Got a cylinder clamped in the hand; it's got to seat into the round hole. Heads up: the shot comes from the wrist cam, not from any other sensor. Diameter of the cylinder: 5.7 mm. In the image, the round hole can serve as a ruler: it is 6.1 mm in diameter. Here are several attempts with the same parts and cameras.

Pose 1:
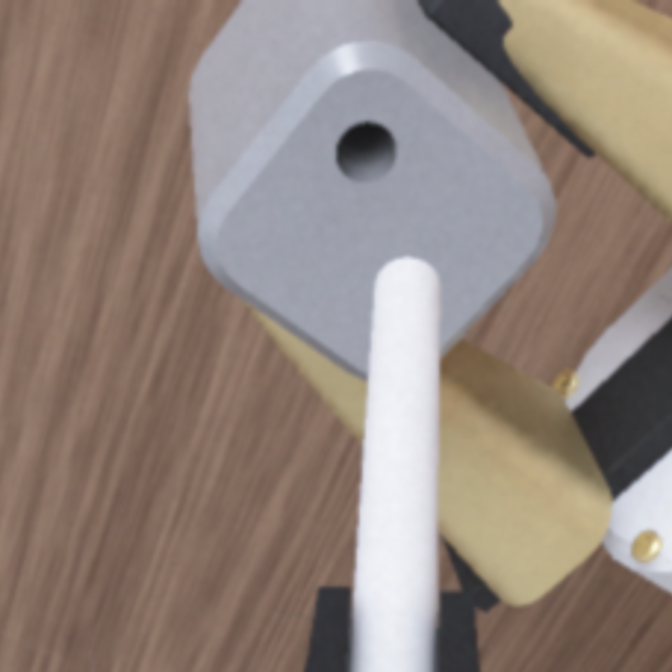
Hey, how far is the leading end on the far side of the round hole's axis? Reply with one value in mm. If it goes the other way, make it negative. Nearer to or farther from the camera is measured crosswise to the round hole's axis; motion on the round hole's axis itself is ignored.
1.7

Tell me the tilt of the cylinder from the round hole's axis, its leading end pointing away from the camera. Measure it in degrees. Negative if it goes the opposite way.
-1
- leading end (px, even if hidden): (407, 283)
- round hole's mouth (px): (366, 152)

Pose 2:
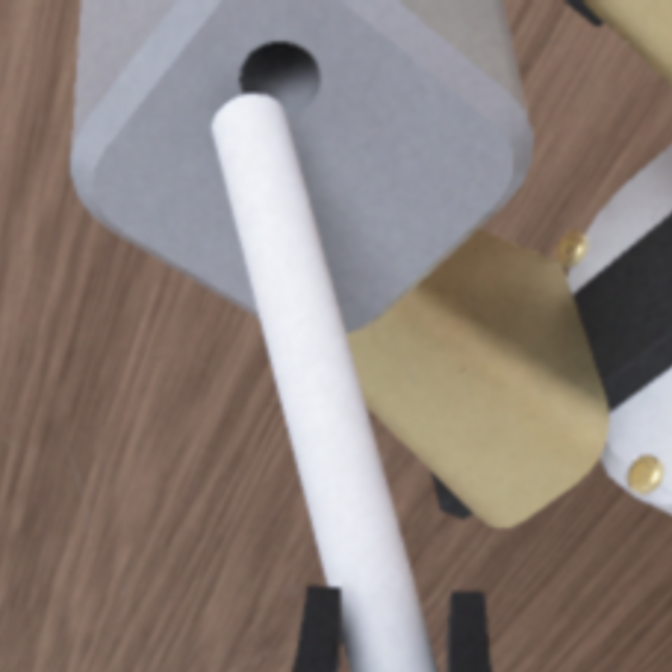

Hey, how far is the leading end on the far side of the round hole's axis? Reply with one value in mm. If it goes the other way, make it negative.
2.3

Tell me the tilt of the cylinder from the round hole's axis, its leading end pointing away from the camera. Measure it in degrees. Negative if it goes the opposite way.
-14
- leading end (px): (247, 115)
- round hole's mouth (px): (280, 79)

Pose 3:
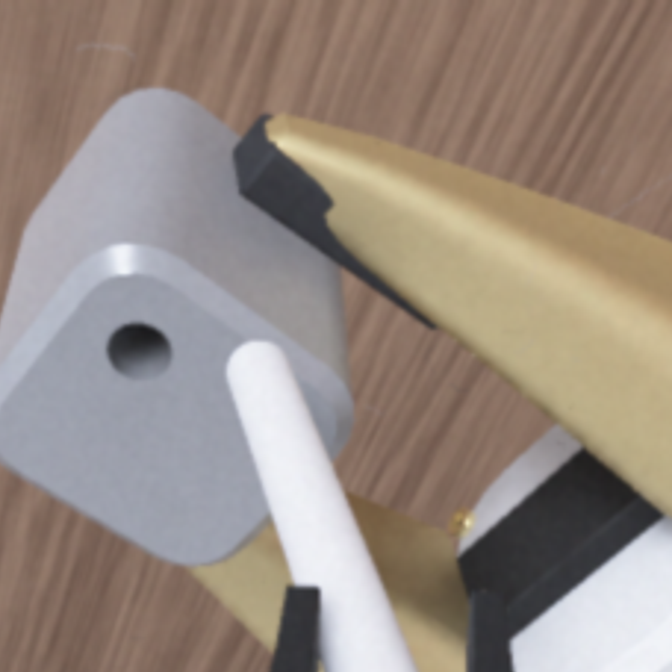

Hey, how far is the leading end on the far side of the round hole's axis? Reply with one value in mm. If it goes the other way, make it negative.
-2.8

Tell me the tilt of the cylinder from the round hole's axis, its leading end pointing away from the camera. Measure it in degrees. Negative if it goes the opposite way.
8
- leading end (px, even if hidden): (257, 367)
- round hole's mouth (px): (139, 352)

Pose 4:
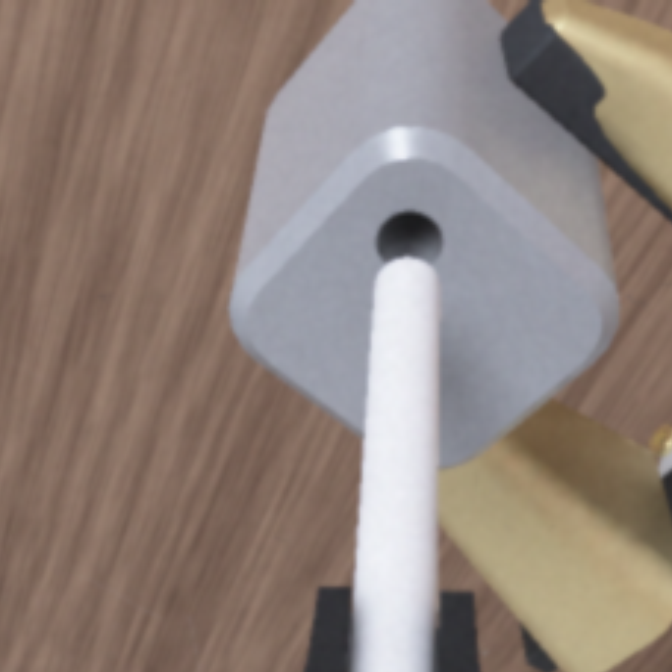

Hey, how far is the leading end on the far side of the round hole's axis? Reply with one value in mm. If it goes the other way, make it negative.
0.0

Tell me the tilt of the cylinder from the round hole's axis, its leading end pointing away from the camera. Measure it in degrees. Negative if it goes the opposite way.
0
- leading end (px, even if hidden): (407, 283)
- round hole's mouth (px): (409, 242)

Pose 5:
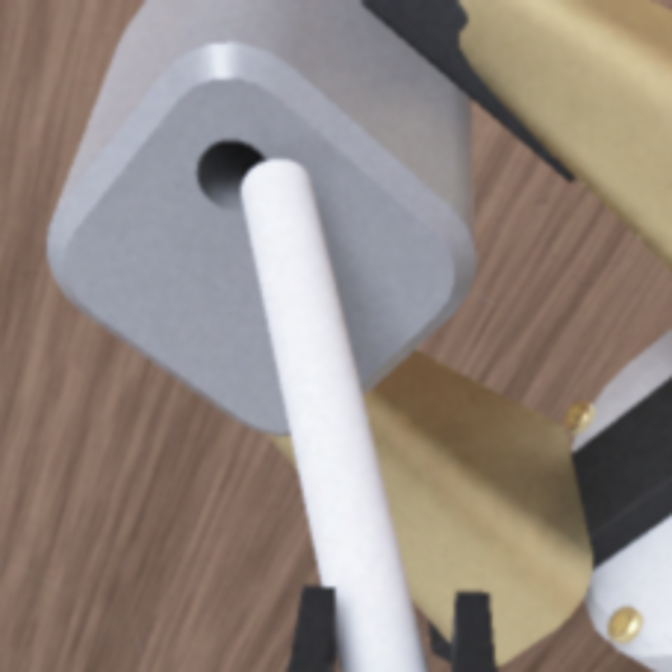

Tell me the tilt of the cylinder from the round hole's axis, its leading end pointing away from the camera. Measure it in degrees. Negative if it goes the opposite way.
-11
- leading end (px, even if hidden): (274, 182)
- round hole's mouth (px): (234, 176)

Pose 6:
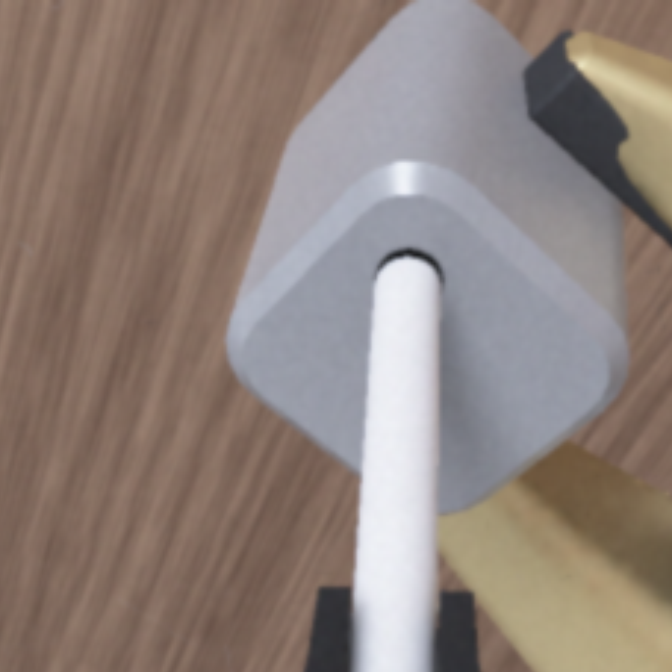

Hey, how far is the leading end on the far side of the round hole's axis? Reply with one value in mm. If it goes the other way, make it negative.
0.1

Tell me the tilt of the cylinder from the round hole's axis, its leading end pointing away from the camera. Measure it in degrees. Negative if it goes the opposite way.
-1
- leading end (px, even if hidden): (407, 283)
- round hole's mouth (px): (409, 280)

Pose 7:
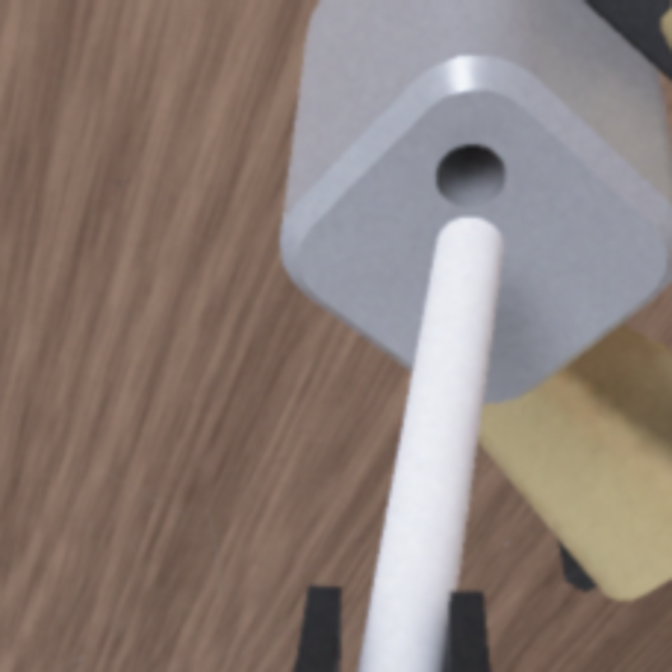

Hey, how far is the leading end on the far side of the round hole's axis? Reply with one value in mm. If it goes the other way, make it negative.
1.4
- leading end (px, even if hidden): (471, 241)
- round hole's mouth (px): (470, 176)

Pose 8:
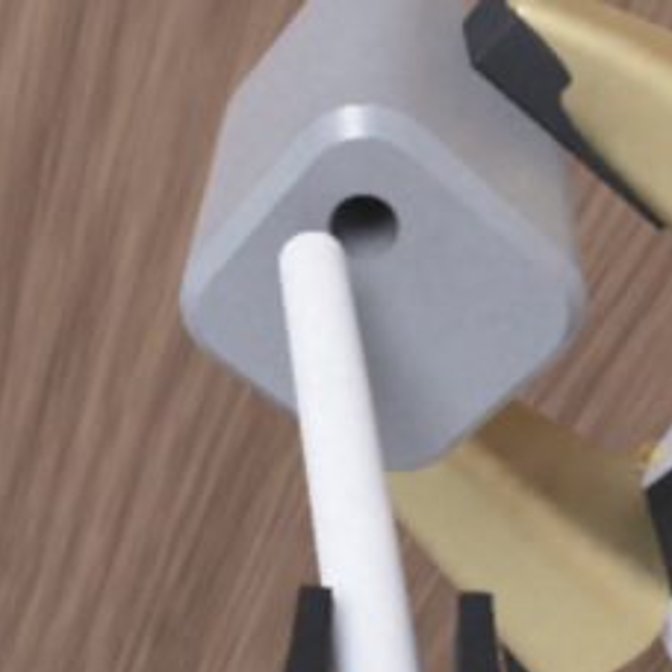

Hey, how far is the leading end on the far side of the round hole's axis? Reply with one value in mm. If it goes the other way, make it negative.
1.6

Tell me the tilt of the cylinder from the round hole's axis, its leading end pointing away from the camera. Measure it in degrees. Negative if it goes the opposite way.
-4
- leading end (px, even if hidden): (311, 256)
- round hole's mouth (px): (363, 227)
